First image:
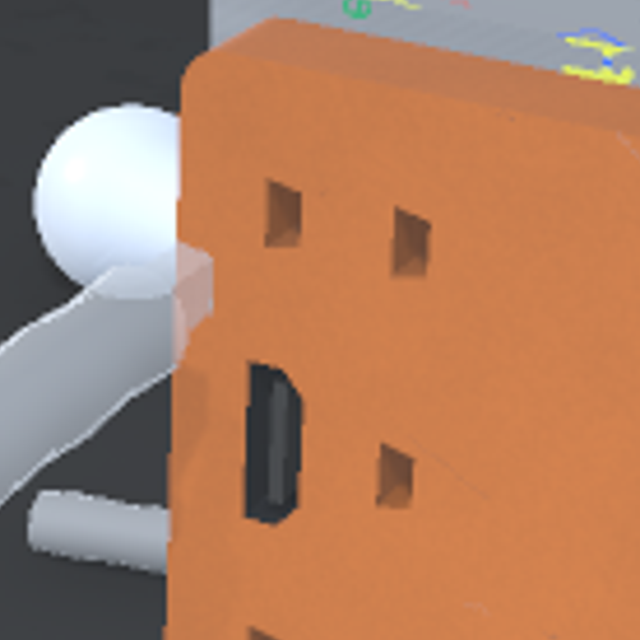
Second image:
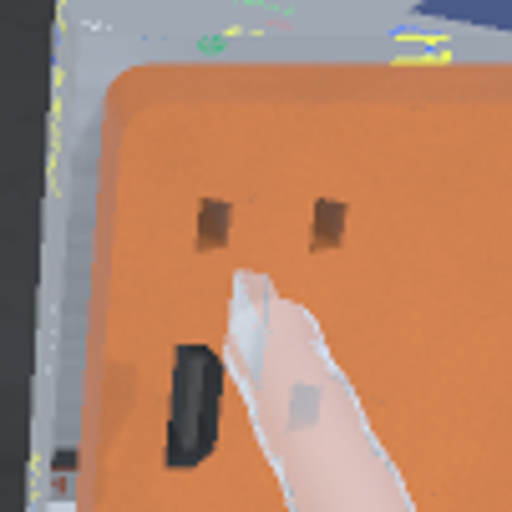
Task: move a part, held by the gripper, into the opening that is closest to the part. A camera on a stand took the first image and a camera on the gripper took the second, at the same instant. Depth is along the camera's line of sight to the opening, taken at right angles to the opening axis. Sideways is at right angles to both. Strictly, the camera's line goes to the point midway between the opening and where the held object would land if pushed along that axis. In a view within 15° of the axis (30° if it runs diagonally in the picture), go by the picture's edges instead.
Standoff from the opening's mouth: 14.8 mm
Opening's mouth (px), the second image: x=213, y=225
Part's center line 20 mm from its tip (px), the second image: x=304, y=412
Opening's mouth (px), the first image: x=283, y=217
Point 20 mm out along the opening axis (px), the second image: x=261, y=323
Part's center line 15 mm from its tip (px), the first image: x=97, y=352
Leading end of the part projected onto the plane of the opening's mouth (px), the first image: x=283, y=217
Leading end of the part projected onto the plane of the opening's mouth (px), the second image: x=213, y=225
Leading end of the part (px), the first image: x=197, y=279
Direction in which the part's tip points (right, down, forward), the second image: [0.00, -0.41, 0.91]
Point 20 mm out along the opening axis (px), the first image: x=164, y=303
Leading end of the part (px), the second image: x=247, y=295
